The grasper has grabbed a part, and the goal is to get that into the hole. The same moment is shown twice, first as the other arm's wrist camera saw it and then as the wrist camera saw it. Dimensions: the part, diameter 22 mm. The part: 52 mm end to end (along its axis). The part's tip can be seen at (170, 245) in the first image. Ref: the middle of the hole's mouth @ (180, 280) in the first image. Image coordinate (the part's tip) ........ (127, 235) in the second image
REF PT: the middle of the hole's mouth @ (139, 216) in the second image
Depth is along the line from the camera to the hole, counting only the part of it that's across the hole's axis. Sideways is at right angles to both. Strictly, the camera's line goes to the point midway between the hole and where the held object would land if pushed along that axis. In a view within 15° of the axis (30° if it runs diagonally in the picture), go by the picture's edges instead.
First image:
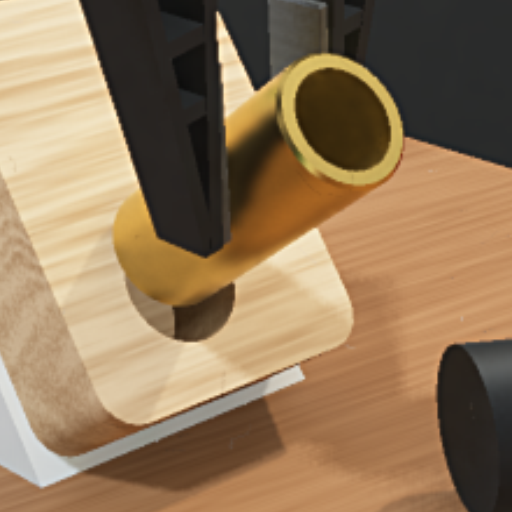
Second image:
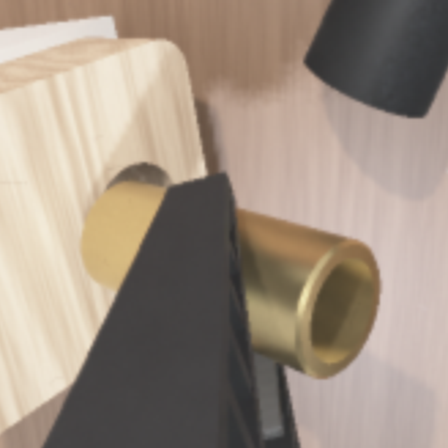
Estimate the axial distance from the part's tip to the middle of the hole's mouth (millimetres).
2.6 mm
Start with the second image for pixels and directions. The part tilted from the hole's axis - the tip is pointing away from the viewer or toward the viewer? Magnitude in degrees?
Away, 1 degree
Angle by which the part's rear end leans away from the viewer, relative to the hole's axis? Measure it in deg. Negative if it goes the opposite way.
-1
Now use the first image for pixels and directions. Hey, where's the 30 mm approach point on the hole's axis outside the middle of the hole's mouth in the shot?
(278, 221)
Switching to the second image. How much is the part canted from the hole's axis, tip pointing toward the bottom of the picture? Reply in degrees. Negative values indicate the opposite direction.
-2
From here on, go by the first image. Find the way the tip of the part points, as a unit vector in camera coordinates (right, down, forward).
[-0.38, 0.35, 0.86]
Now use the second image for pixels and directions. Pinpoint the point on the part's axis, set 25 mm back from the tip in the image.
(216, 266)
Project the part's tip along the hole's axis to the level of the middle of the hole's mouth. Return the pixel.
(118, 232)
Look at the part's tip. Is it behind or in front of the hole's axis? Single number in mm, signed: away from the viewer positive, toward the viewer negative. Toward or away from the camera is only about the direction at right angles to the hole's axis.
-4.2
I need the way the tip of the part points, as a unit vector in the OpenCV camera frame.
[-0.74, -0.18, 0.64]
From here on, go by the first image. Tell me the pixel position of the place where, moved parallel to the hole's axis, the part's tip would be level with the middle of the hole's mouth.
(162, 250)
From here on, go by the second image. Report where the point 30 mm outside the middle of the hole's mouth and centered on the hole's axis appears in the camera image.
(250, 244)
